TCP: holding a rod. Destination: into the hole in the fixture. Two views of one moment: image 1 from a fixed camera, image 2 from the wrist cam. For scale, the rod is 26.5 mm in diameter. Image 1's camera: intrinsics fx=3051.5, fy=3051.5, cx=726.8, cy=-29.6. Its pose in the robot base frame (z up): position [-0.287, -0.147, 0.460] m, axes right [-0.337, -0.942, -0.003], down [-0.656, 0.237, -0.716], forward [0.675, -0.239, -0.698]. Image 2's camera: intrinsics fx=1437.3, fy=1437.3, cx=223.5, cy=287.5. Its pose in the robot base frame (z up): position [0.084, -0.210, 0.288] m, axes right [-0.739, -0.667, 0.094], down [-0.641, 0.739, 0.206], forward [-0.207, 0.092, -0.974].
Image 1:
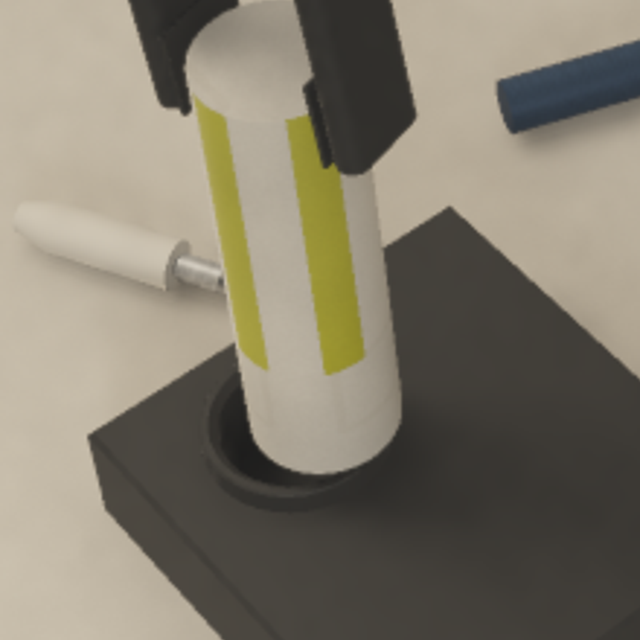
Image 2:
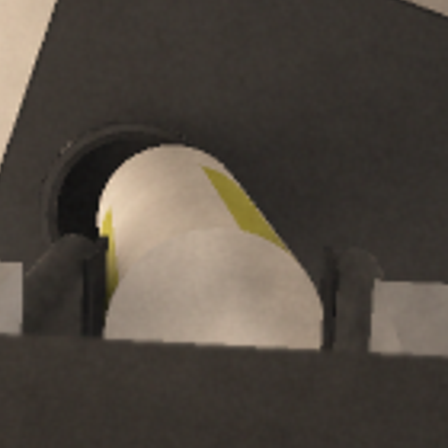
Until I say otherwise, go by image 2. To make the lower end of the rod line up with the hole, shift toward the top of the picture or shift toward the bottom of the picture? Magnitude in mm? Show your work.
Tip at [172, 219], hole at [131, 215]
Gap along the axis ≈ 5.6 mm
Pushed straight in, it lands at [170, 214]
Its miss has a component of 0.6 px toward the top of the picture
Scale that way ≈ 5.42 px/mm
Offset = 0.6 / 5.42 = 0.1 mm
=> Down, 0.1 mm

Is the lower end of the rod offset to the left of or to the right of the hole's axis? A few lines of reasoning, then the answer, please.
Tip at [172, 219], hole at [131, 215]
Gap along the axis ≈ 5.6 mm
Pushed straight in, it lands at [170, 214]
Its miss has a component of 38.5 px right
Scale that way ≈ 5.48 px/mm
Offset = 38.5 / 5.48 = 7.0 mm
=> Right
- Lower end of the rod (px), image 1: [326, 411]
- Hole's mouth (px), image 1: [295, 416]
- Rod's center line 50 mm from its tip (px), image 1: [296, 222]
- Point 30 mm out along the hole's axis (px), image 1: [277, 308]
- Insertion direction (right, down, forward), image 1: [0.00, 0.72, 0.70]
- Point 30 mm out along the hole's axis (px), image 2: [137, 244]
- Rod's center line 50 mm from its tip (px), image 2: [192, 274]
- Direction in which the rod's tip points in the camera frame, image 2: [-0.09, -0.21, 0.97]
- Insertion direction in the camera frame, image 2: [-0.09, -0.21, 0.97]
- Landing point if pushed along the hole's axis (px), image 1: [329, 431]

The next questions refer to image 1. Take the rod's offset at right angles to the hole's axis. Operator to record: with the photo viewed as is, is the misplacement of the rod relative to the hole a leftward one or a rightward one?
Rightward

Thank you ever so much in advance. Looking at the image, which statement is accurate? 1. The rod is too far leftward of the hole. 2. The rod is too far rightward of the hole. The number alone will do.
2
